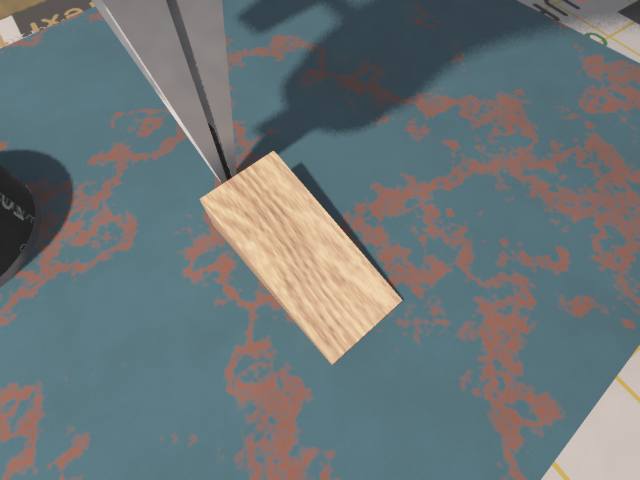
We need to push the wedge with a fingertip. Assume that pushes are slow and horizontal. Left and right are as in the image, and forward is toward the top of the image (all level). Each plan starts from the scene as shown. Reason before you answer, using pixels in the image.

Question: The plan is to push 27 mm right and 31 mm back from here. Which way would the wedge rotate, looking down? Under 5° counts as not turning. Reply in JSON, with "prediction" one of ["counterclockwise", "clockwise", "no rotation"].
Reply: Center of mass: (285, 237)
Path: (227, 177) to (272, 225)
The line of the push goes through the center of mass.
That leaves almost no lever to turn it.
Answer: {"prediction": "no rotation"}

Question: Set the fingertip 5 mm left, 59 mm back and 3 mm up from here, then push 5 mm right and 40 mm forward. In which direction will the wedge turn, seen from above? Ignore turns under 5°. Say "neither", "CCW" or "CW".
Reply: Center of mass: (285, 237)
Path: (199, 276) to (220, 203)
Looking along the push, its line passes 36 mm left of the center of mass.
Pushing on the left turns it clockwise.
Answer: CW
